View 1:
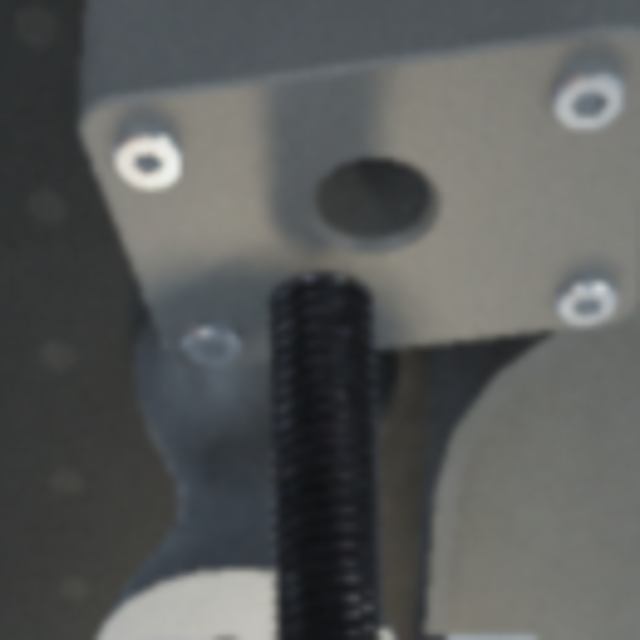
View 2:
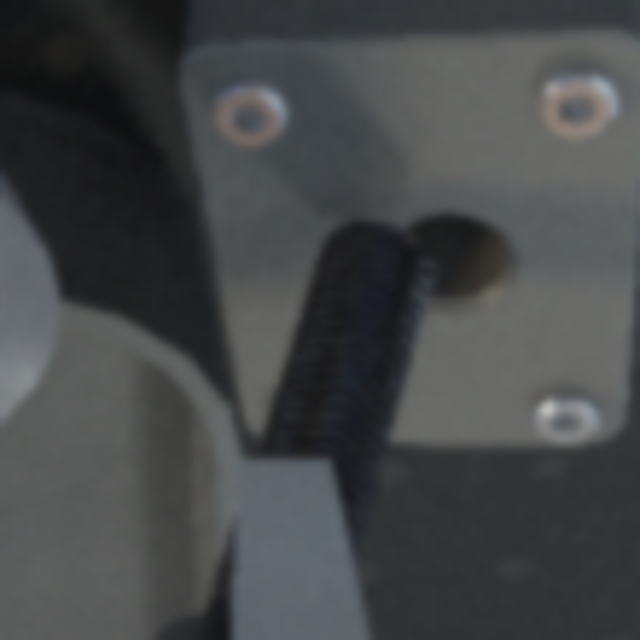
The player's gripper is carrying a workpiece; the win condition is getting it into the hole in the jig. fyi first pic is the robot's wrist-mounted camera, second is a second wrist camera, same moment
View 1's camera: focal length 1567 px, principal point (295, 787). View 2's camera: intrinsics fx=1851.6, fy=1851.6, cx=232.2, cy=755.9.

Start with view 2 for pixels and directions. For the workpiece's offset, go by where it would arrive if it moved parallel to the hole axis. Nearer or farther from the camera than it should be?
nearer
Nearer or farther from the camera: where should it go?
farther
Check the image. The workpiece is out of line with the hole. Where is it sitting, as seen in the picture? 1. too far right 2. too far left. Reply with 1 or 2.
2
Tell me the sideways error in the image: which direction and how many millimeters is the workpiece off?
Left, 5.9 mm
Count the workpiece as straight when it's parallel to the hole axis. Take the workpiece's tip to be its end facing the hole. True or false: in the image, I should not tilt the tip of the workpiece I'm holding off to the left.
False
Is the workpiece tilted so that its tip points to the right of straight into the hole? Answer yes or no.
yes
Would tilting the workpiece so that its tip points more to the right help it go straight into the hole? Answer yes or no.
no
